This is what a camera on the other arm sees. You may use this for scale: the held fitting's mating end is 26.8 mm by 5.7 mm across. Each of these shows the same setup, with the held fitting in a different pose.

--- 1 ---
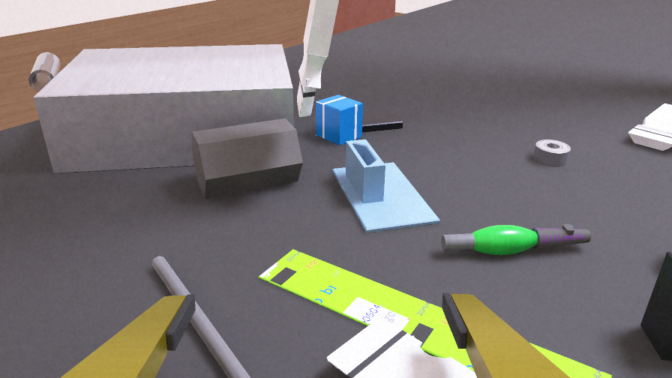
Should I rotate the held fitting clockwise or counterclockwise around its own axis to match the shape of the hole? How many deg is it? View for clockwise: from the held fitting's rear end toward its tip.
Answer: counterclockwise, 8°
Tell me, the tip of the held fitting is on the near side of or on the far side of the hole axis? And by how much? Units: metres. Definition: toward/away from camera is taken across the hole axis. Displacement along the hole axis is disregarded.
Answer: near side, 0.005 m
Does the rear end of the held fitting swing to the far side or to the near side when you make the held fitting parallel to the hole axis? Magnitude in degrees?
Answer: near side, 3°
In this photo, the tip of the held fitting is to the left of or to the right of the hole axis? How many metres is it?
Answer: left, 0.029 m
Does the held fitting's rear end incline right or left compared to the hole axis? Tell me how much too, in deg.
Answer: right, 11°
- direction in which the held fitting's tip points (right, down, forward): [-0.20, 0.88, 0.42]

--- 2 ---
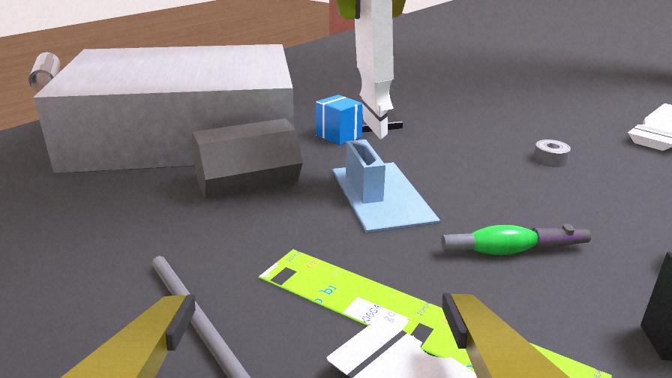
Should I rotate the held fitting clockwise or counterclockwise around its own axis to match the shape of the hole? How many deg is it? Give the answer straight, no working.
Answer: clockwise, 1°
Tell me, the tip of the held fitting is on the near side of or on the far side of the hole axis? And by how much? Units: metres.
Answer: far side, 0.005 m
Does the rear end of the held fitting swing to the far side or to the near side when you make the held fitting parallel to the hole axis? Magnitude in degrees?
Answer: far side, 1°
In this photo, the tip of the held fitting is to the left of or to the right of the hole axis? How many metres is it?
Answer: right, 0.005 m
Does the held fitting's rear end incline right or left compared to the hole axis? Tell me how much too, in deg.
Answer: left, 5°
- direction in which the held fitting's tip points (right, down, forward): [0.07, 0.87, 0.49]

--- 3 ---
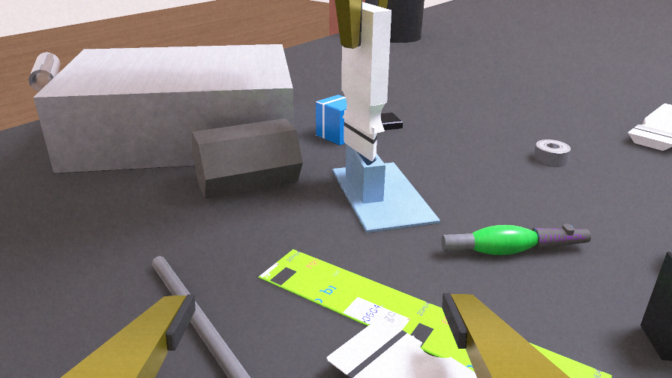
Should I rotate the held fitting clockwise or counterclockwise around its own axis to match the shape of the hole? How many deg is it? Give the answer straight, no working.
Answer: clockwise, 16°
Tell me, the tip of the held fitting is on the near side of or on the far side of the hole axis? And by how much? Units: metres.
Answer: far side, 0.002 m
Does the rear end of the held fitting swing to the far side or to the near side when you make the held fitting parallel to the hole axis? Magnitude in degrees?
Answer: 0°
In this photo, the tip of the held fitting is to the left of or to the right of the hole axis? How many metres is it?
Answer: left, 0.001 m
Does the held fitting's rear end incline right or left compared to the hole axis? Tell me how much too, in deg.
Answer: 0°
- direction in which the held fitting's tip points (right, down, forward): [0.00, 0.88, 0.48]

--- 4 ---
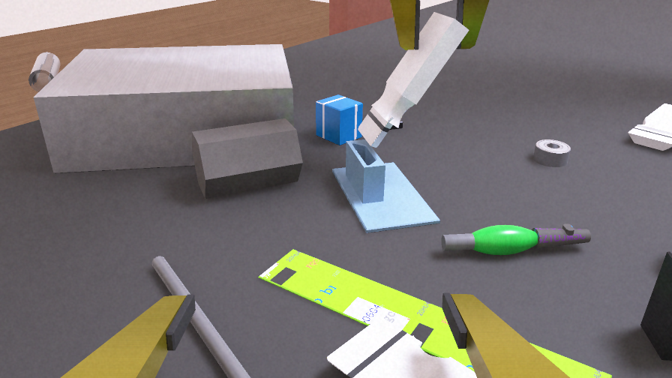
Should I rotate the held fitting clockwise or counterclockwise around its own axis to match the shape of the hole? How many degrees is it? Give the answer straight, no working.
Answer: counterclockwise, 4°
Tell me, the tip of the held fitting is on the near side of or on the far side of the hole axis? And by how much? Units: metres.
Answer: far side, 0.008 m
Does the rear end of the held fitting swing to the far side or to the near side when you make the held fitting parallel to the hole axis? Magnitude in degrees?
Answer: near side, 14°
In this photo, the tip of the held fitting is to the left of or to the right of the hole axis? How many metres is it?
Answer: right, 0.001 m
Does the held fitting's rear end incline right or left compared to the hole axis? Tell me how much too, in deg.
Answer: right, 32°
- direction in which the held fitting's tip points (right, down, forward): [-0.56, 0.80, 0.24]
